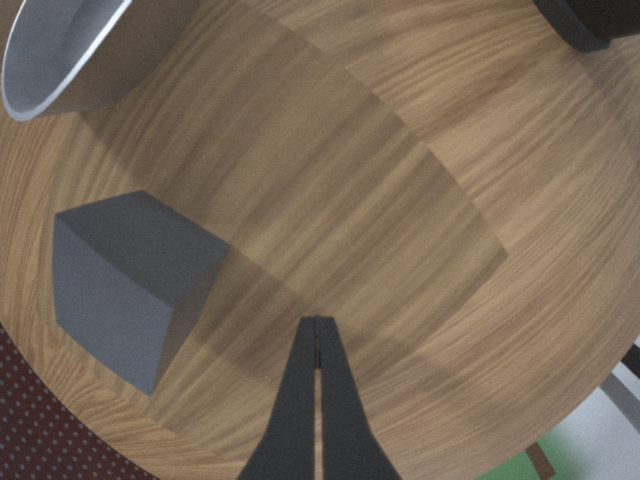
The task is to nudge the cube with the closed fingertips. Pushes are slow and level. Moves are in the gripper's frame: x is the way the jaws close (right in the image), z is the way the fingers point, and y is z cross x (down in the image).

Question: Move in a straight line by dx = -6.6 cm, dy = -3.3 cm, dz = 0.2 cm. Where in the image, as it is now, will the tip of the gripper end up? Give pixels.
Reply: (156, 248)

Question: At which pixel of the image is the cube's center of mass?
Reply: (137, 285)

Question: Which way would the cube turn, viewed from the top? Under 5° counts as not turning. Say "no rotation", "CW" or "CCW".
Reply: CCW
